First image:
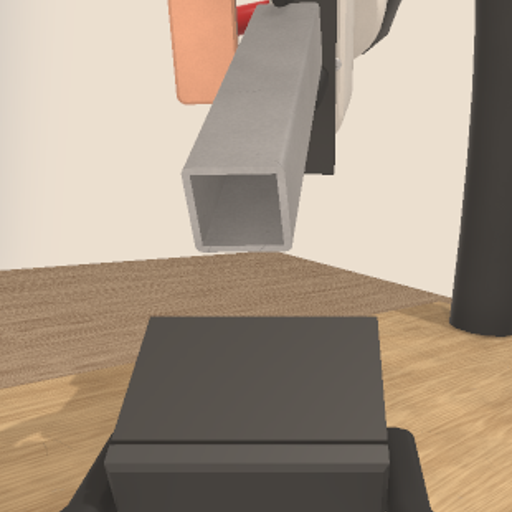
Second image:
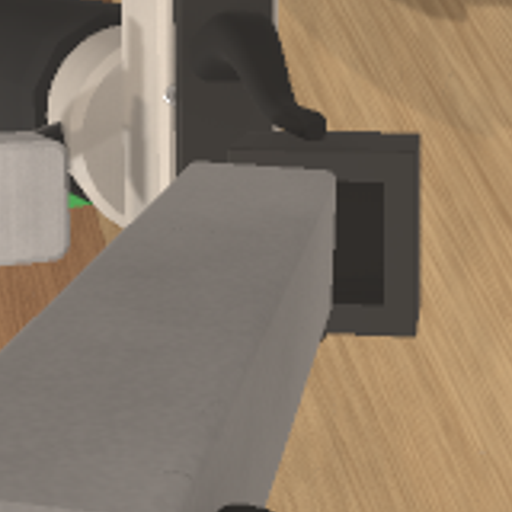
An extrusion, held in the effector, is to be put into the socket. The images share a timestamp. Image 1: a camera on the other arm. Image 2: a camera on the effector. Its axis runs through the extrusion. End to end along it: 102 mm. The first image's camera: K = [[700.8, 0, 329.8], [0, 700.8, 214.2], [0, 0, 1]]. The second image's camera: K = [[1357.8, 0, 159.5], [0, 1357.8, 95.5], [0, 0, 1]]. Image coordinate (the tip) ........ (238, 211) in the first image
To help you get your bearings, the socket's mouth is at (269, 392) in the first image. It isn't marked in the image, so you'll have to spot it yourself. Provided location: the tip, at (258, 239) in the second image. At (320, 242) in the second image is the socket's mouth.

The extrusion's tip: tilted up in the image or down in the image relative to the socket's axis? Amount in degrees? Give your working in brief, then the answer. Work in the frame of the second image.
Tip at (258, 239)
50 mm back along its center line: (181, 366)
If it were straight, that would be at (183, 340)
The difference has a component of 25.6 px down in the image
At about 9.99 px/mm, that's 25.6 / 9.99 = 2.6 mm
Its tail end leans asin(2.6 / 50) = 3° that way, so its tip points up in the image
=> up, 3 deg

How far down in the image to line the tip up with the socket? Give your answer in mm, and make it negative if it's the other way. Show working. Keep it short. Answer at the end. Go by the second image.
Tip at (258, 239), socket at (320, 242)
Gap along the axis ≈ 43.4 mm
Pushed straight in, it lands at (297, 187)
Its miss has a component of 54.4 px up in the image
Scale that way ≈ 6.0 px/mm
Offset = 54.4 / 6.0 = 9.1 mm
=> 9.1

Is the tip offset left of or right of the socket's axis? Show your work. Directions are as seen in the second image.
Tip at (258, 239), socket at (320, 242)
Gap along the axis ≈ 43.4 mm
Pushed straight in, it lands at (297, 187)
Its miss has a component of 24.0 px left
Scale that way ≈ 6.09 px/mm
Offset = 24.0 / 6.09 = 3.9 mm
=> left

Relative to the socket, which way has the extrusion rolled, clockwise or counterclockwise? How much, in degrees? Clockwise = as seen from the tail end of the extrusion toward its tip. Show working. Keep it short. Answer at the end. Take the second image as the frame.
Across its tip, its midline runs from (185, 233) to (333, 245)
Matched to the socket, that would run from (185, 237) to (333, 241)
So it's rolled about 3° clockwise
=> clockwise, 3 deg

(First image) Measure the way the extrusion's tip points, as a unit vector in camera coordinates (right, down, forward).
[-0.05, 0.55, -0.83]

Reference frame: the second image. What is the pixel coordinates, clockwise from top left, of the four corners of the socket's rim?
(258, 179), (383, 182), (383, 305), (259, 300)

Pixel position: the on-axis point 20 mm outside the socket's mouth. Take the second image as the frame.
(307, 269)

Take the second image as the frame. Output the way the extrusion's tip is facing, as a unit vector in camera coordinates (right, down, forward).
[0.22, -0.15, 0.96]

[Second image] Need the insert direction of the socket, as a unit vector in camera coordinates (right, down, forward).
[0.22, -0.10, 0.97]

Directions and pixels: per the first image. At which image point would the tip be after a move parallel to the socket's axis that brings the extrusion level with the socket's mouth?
(205, 374)
